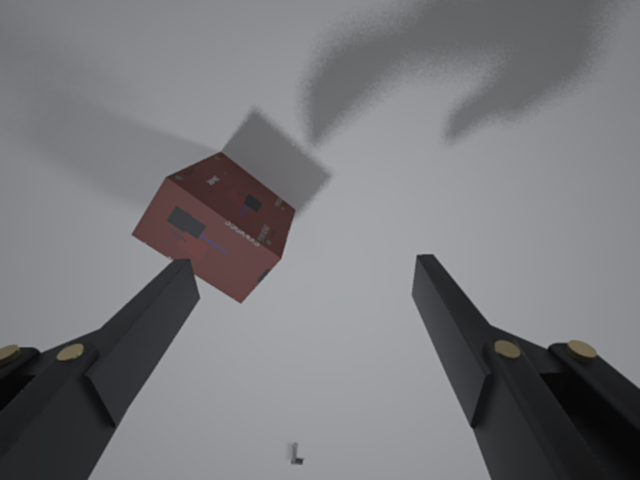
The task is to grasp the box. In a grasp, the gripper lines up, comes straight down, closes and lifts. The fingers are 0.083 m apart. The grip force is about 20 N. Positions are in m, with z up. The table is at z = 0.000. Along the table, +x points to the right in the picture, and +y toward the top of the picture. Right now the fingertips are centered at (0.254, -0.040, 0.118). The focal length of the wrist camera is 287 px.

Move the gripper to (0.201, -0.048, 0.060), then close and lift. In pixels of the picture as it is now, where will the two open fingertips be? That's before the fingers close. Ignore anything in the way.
(147, 234) and (289, 231)

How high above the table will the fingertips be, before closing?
0.060 m

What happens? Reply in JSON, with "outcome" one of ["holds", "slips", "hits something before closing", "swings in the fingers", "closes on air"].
{"outcome": "holds"}
